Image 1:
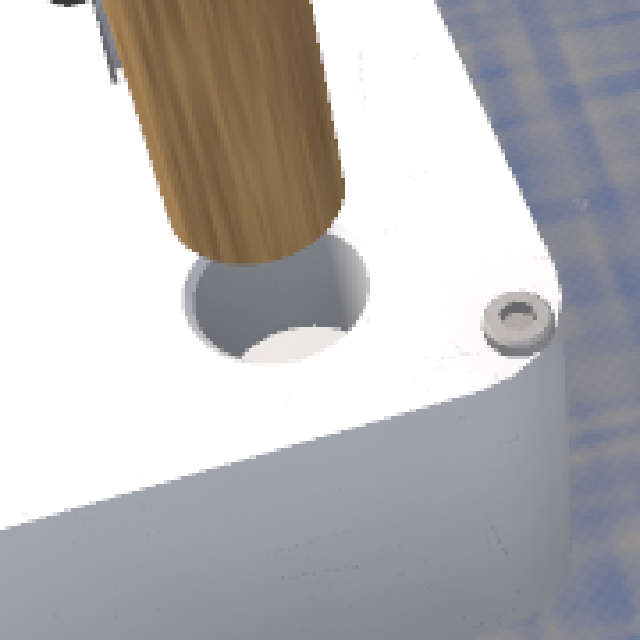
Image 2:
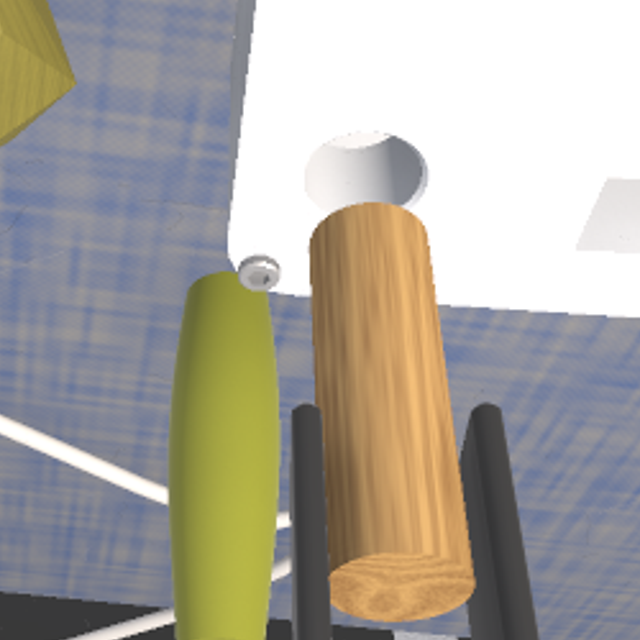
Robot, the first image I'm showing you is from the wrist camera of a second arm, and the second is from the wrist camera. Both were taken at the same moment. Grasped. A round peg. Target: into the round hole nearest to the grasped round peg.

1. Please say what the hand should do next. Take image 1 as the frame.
It's lined up and straight, so guide it straight in.
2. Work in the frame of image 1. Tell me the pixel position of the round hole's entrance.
(280, 286)
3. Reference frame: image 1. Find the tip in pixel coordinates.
(256, 196)
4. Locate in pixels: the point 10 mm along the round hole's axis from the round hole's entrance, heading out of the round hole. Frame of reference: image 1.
(263, 216)
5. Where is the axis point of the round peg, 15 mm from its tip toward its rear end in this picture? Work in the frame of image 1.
(226, 75)
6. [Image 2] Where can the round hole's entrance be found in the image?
(362, 181)
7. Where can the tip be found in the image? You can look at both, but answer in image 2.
(368, 245)
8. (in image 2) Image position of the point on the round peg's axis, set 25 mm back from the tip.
(381, 391)
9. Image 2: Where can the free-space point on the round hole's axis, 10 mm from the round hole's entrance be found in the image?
(366, 231)
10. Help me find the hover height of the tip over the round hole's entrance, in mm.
13
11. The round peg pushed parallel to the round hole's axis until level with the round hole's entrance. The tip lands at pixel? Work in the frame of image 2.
(362, 180)
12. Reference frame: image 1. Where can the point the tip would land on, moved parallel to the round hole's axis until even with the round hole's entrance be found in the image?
(278, 287)
